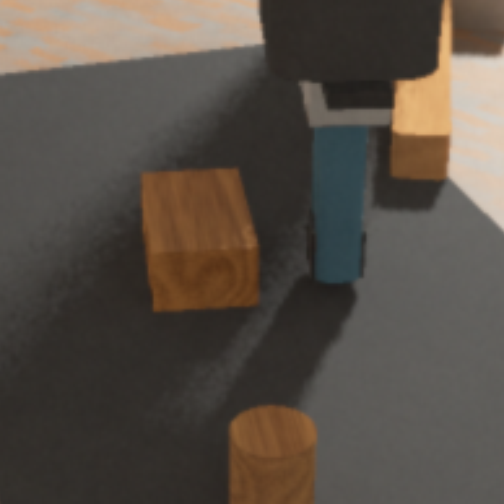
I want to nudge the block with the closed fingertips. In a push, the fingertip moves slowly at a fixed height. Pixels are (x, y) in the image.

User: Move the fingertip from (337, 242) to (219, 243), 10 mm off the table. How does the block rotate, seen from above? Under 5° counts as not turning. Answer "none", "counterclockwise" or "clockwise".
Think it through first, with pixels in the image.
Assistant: In the image, it goes mostly left.
The center of mass is at (197, 236). Projected to the push's height, it's at (197, 243).
The push's line passes through the center of mass.
Pushing left, through the center of mass, slides it with almost no turn.
Answer: none
